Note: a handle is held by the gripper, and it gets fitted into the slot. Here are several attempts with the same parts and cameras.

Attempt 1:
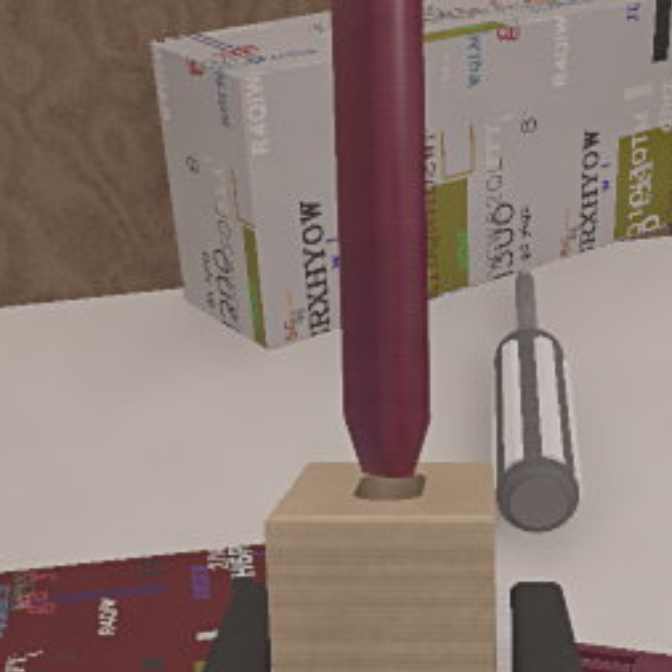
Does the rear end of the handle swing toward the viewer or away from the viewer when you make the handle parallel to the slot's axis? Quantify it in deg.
5.3° toward
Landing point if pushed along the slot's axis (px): [387, 489]

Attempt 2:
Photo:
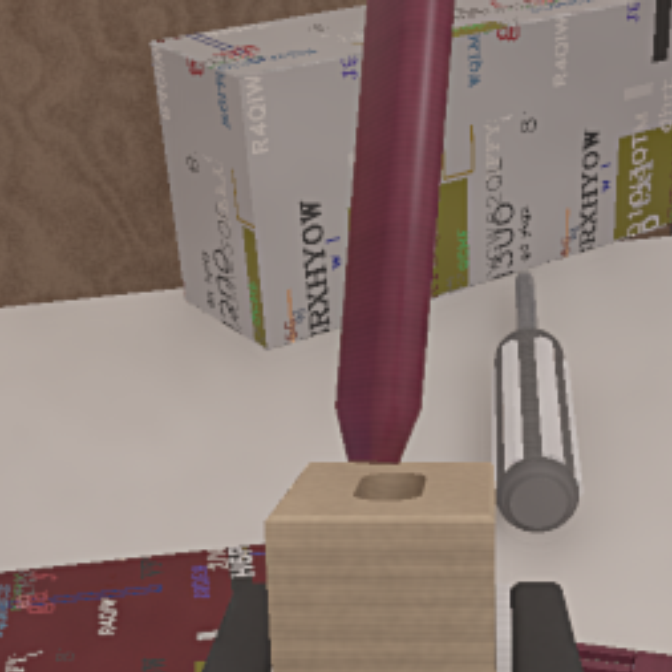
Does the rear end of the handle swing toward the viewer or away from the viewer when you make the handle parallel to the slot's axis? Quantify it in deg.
12.1° toward
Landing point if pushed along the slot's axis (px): [373, 484]

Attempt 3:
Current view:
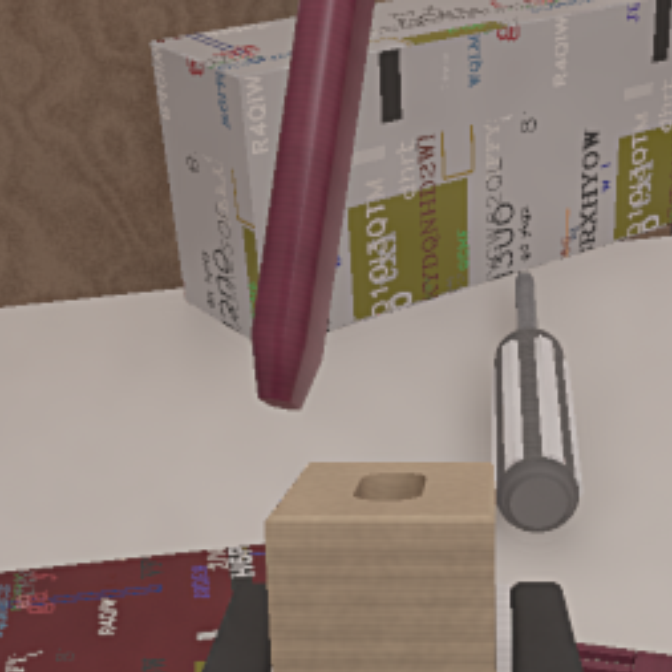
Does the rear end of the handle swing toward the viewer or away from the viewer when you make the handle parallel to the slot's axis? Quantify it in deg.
12.9° toward
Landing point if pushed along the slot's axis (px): [284, 494]

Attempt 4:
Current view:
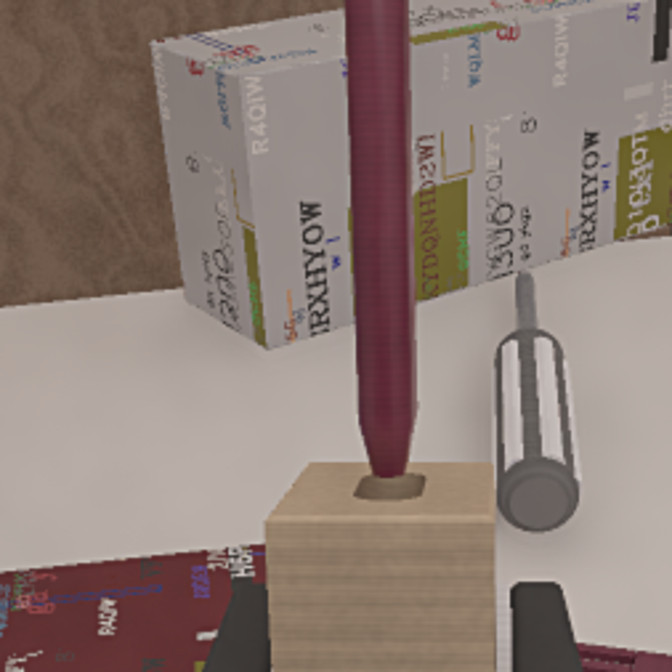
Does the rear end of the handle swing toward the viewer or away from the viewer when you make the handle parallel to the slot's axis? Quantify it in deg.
0.0°
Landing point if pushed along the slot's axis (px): [390, 485]

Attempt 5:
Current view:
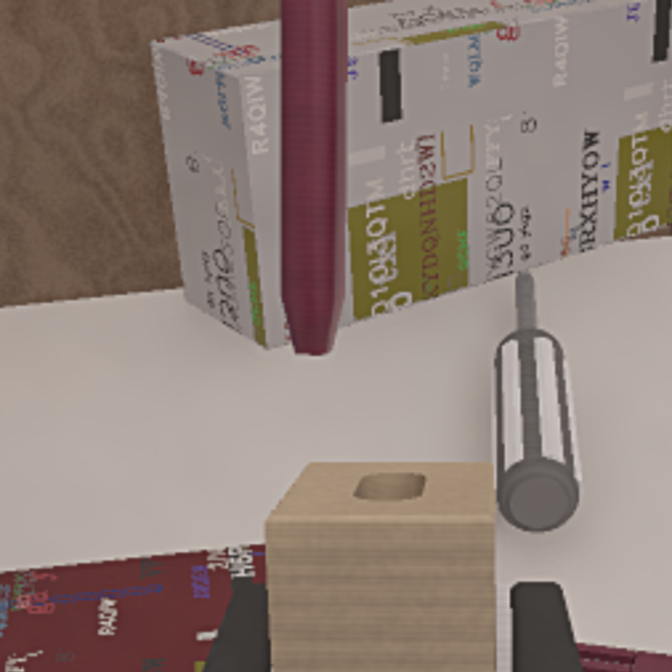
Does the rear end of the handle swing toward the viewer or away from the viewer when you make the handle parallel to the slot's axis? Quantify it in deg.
0.7° toward
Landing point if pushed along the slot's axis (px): [319, 480]

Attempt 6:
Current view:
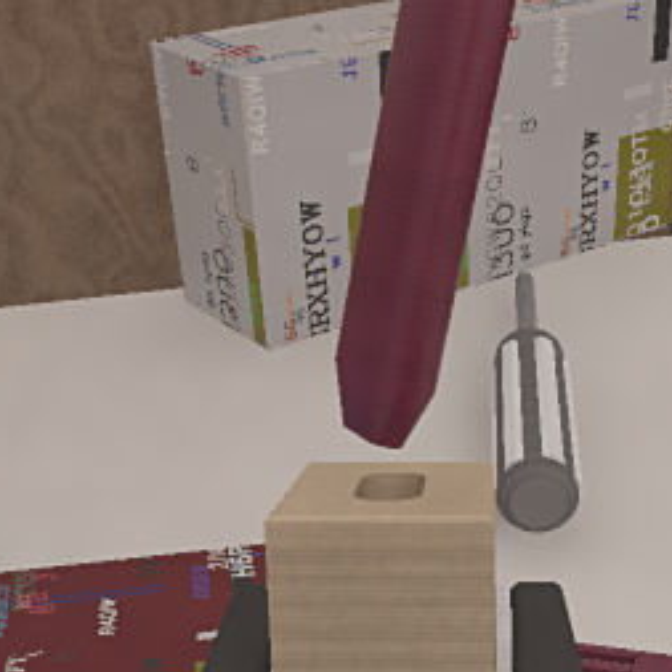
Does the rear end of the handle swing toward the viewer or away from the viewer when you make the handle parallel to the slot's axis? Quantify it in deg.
2.3° away
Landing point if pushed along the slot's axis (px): [374, 521]

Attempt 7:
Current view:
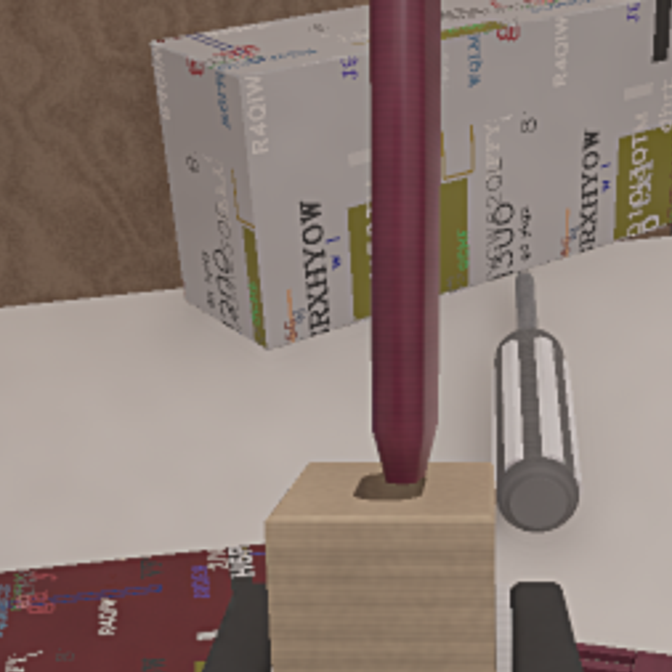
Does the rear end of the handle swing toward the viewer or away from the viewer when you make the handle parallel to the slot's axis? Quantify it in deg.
2.0° toward
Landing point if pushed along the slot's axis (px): [406, 482]

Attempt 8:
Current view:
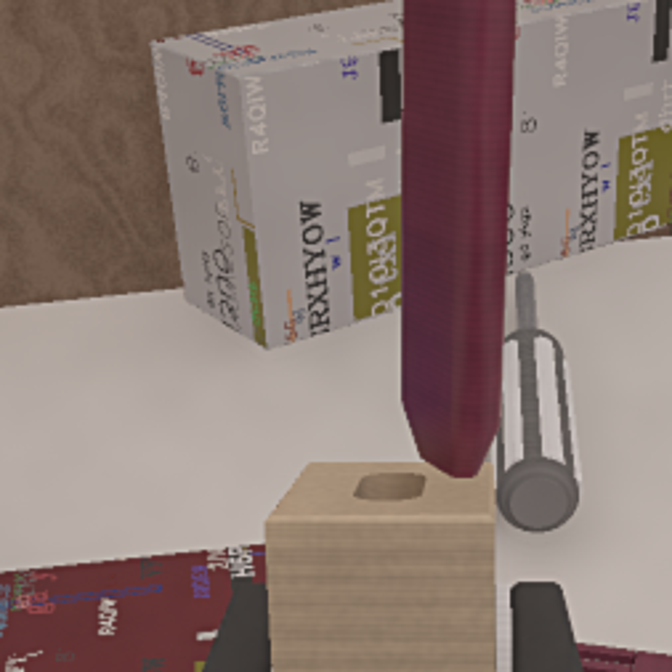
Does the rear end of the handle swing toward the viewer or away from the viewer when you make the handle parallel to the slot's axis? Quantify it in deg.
9.8° away
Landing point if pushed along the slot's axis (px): [448, 490]
